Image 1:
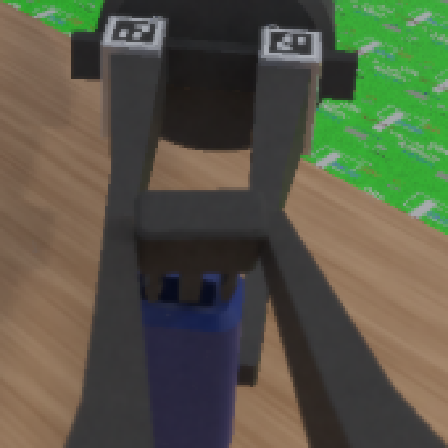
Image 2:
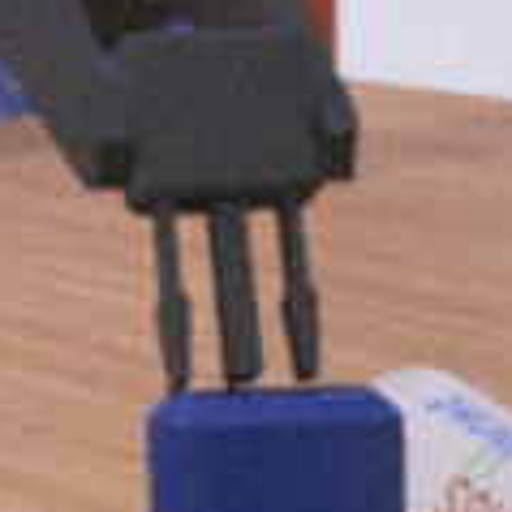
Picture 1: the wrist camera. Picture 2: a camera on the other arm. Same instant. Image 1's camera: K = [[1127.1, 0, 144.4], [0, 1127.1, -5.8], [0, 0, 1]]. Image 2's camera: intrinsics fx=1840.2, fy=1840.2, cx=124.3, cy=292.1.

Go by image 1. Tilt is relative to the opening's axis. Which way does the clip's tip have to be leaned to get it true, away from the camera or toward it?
Toward

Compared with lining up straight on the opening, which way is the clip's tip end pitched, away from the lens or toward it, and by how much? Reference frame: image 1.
Away from the lens, 17°

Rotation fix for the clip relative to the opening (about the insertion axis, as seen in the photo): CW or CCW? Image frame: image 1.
CW

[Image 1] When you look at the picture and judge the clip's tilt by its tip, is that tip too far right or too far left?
The tip is too far left.

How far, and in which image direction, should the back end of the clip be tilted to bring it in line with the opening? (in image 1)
2° to the left

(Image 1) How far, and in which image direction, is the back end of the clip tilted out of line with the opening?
2° to the right

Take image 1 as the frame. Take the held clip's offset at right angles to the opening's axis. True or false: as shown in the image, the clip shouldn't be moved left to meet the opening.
False

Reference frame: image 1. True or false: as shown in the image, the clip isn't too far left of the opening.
True
